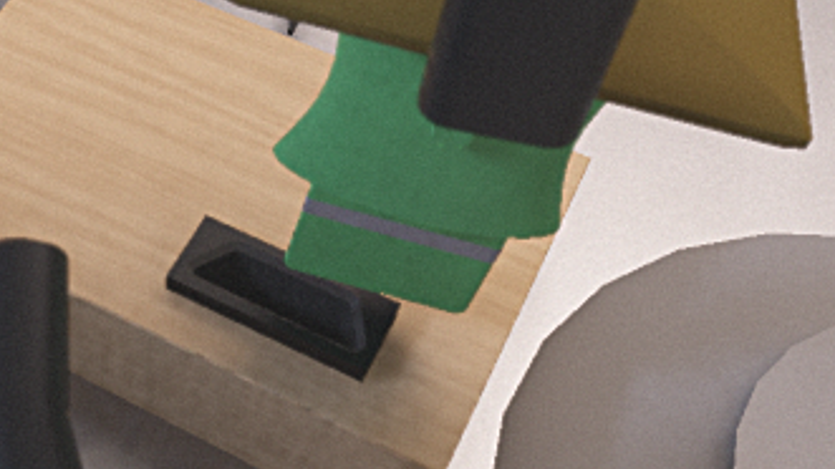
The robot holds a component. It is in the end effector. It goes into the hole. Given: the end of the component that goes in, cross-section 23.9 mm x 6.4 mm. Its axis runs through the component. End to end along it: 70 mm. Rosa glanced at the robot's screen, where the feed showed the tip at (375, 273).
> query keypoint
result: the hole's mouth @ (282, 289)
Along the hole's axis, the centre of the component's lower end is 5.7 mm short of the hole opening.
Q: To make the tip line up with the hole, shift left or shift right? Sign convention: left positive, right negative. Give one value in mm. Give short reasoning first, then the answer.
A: Tip at (375, 273), hole at (282, 289)
Gap along the axis ≈ 5.7 mm
Pushed straight in, it lands at (367, 296)
Its miss has a component of 84.3 px right
Scale that way ≈ 7.61 px/mm
Offset = 84.3 / 7.61 = 11.1 mm
Answer: 11.1
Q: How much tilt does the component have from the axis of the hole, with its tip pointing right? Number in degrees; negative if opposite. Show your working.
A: Tip at (375, 273)
20 mm back along its center line: (421, 172)
If it were straight, that would be at (403, 180)
The difference has a component of 15.9 px right
At about 8.76 px/mm, that's 15.9 / 8.76 = 1.8 mm
Its rear end leans asin(1.8 / 20) = 5° that way, so its tip points left
Answer: -5
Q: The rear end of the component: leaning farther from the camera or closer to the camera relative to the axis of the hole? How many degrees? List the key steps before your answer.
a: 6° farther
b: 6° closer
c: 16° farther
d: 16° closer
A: If it were straight, the component would be seen about 35° from end-on
It's seen about 41° from end-on
Its rear end leans 41 - 35 = 6° farther from the camera, so its tip points closer to the camera
Answer: a
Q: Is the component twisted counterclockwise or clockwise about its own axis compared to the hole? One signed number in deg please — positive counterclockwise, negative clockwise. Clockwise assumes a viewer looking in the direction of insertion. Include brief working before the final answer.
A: Across its tip, its midline runs from (293, 250) to (457, 296)
Matched to the hole, that would run from (299, 235) to (452, 312)
So it's rolled about 15° counterclockwise
Answer: 15
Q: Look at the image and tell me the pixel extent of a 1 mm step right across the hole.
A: 7.5
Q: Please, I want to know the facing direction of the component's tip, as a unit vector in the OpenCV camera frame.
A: [-0.10, 0.61, 0.78]
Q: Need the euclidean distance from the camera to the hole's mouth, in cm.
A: 17.4 cm
